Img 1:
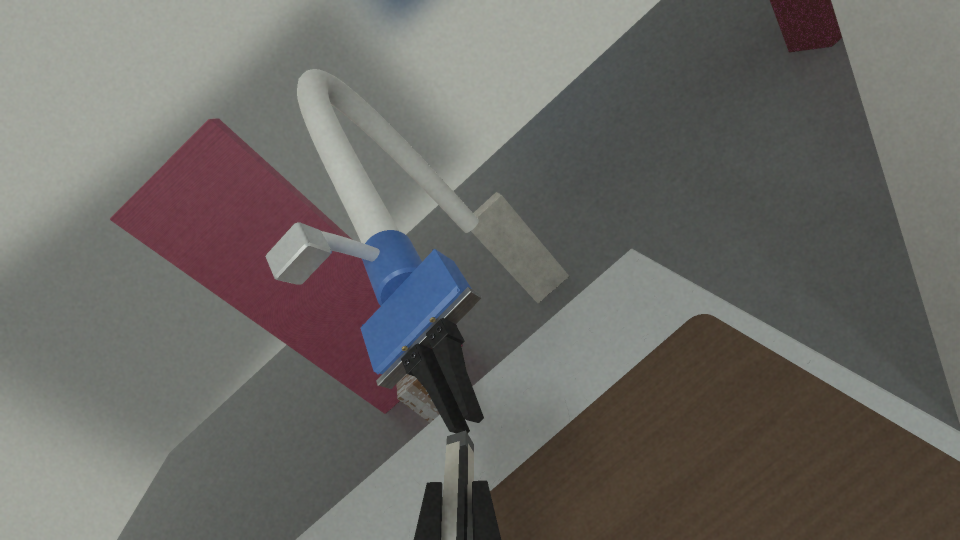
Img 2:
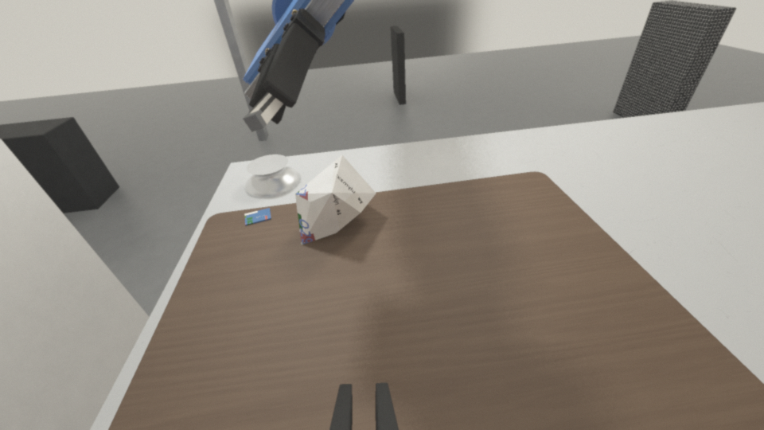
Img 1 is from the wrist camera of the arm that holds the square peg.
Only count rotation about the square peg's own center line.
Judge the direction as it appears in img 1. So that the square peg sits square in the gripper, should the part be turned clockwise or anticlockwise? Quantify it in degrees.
Clockwise, 24 degrees
